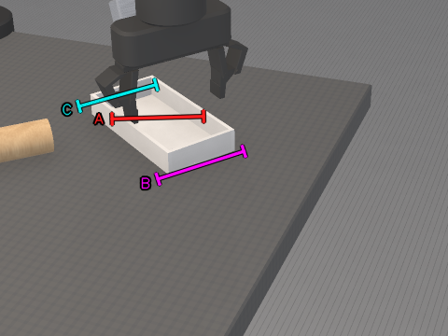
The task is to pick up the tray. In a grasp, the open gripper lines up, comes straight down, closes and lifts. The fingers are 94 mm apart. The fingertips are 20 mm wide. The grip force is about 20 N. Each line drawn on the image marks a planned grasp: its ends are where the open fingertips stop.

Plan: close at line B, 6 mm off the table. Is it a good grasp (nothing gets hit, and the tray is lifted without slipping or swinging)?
No.
